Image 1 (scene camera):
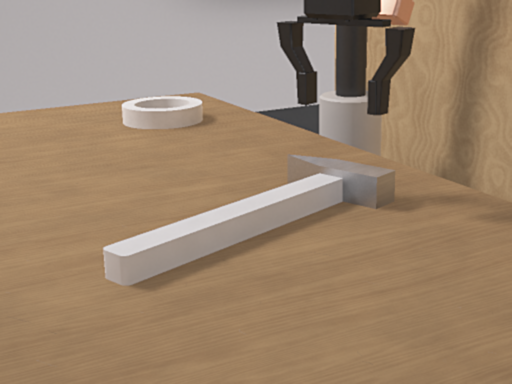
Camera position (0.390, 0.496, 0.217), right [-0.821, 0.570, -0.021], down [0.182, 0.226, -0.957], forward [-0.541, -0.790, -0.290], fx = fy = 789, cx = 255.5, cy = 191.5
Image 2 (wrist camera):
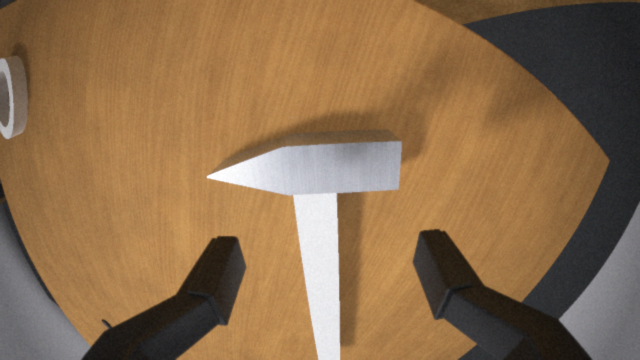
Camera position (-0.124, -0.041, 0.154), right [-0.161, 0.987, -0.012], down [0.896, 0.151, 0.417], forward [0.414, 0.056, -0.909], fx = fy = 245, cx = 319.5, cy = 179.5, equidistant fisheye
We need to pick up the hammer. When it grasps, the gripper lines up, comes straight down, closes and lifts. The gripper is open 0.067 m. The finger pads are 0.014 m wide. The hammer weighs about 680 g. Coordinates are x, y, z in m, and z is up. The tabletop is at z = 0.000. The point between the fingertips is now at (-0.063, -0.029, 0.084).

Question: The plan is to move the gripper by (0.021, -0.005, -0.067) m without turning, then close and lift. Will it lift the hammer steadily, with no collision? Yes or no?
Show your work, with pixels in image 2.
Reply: Open fingertips: (263, 207) and (365, 204)
Their height above the table: 0.018 m
Way in: clear.
The fingers overlap it by 0.004 m from their tips.
Width at the pads: 0.025 m
Once gripped, the pads press on it head-on.
Weight: about 680 g
Center of mass: (320, 186), 0.013 m horizontally from the middle of where it's gripped
The pads can hold that.
Answer: Yes

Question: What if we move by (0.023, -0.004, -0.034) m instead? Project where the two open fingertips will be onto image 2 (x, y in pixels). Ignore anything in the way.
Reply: (253, 242) and (375, 239)

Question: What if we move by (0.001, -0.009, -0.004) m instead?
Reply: (225, 245) and (392, 242)

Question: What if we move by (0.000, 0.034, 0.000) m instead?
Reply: (327, 266) and (478, 250)

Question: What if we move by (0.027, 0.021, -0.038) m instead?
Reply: (297, 248) and (411, 243)
